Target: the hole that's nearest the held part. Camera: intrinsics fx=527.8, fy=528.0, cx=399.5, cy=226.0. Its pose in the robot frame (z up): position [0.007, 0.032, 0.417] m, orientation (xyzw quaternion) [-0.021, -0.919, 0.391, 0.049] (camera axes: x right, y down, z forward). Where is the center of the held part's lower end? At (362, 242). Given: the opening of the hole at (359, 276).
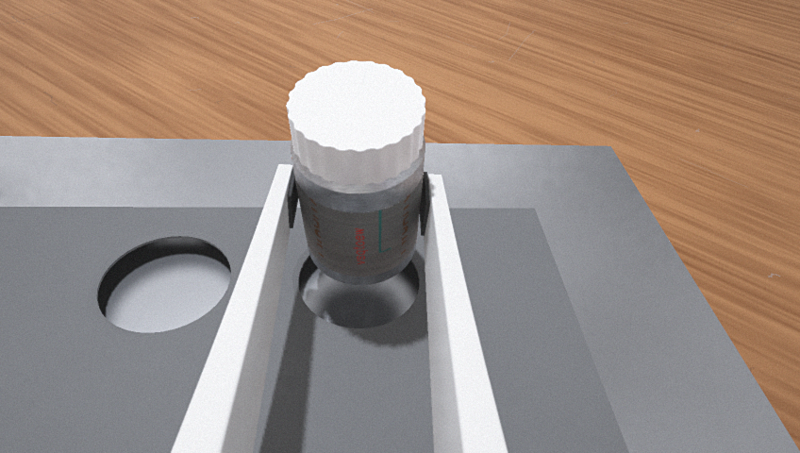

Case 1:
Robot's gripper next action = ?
Swing the held part's tail end 3° right and 8° away from the camera, pivoting on its leading end. Shift the held part 8.4 mm towards the camera. Then push it straight in.

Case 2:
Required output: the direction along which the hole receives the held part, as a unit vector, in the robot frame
[0.00, 0.00, -1.00]

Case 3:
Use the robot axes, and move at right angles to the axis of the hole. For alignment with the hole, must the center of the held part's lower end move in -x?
no

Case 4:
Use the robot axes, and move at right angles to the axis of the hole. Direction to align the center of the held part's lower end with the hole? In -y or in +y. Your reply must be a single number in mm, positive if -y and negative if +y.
-8.3

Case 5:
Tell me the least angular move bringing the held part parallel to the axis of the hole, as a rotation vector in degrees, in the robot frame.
[8, -3, 0]
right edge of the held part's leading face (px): (410, 242)
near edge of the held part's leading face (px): (361, 283)
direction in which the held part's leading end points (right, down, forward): [-0.03, 0.61, 0.79]
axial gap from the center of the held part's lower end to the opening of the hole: 8.3 mm
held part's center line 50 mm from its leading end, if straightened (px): (366, 115)
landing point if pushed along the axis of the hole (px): (361, 258)
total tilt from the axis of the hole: 9°
